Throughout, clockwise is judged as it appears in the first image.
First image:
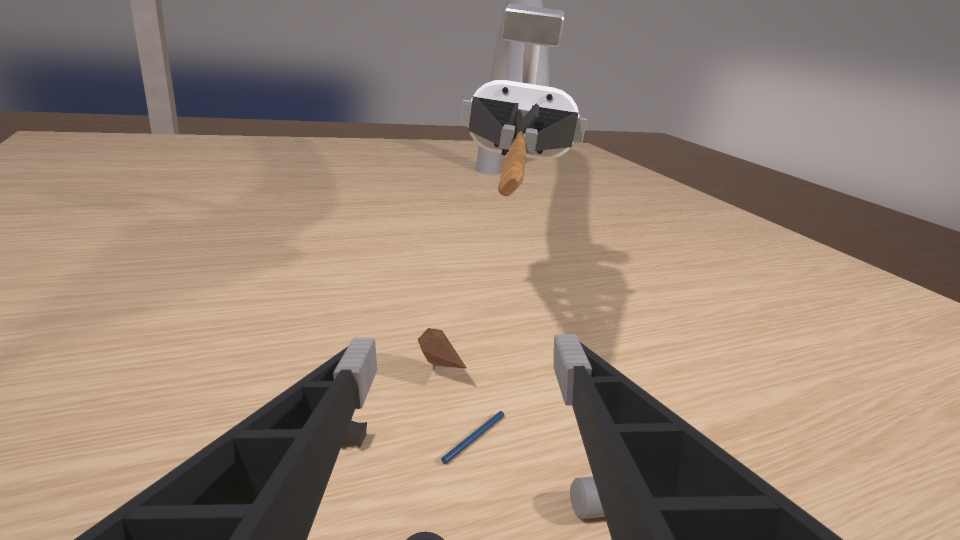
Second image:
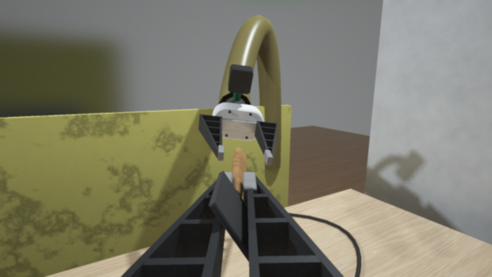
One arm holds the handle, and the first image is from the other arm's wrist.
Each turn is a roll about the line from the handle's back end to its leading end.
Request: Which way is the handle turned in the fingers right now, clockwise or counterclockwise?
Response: clockwise

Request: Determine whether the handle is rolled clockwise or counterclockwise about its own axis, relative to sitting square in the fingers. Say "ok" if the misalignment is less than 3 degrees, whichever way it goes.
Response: clockwise
